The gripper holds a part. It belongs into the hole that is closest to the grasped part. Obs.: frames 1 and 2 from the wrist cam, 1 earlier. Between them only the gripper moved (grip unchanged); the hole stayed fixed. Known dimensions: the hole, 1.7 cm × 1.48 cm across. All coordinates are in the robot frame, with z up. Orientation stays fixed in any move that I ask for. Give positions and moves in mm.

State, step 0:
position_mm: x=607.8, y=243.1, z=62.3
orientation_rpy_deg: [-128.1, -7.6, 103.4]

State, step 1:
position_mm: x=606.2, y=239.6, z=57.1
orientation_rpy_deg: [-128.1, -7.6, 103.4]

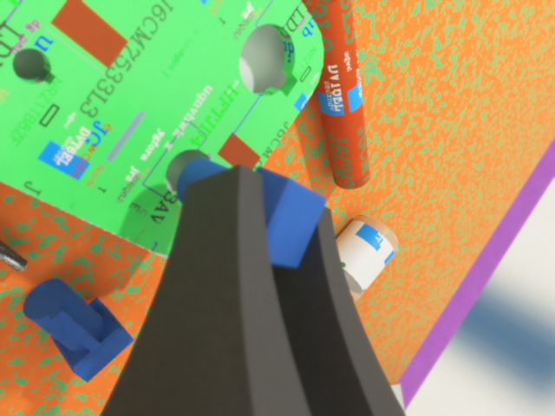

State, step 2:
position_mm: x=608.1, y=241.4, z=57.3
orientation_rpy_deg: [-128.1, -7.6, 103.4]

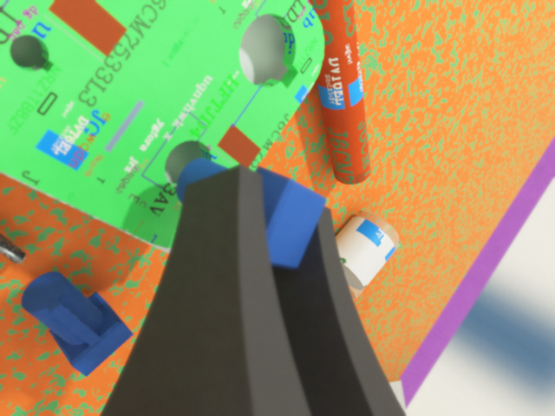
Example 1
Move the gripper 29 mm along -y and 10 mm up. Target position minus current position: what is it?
x=0.0, y=-29.0, z=10.0
